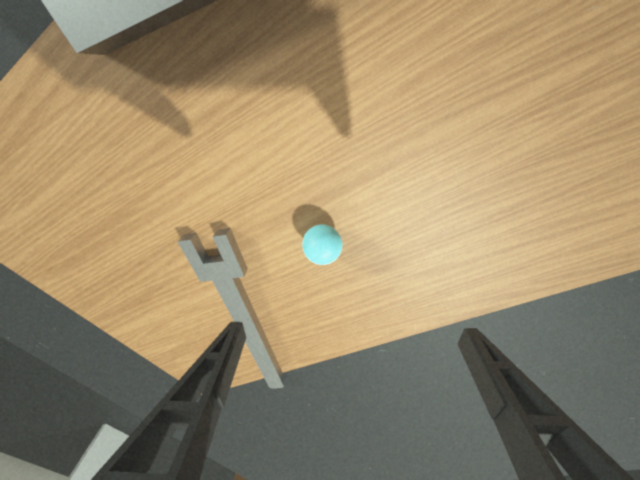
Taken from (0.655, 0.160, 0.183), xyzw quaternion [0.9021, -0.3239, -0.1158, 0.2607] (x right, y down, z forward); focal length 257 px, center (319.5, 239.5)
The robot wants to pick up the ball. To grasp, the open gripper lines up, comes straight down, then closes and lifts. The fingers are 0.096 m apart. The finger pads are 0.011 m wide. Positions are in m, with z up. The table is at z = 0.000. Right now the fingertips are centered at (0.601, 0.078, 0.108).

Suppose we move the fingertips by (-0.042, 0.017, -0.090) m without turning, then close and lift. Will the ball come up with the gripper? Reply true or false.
true

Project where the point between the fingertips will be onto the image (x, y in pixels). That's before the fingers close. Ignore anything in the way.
(287, 244)

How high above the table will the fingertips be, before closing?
0.018 m

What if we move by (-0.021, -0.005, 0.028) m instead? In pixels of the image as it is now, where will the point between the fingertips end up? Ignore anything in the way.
(320, 420)

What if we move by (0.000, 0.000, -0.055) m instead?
(345, 257)

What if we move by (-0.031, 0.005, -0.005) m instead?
(294, 344)

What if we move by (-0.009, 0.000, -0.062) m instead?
(334, 258)

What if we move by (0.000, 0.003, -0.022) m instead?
(345, 294)

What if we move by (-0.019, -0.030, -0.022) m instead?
(353, 339)

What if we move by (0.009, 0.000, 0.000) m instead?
(367, 324)
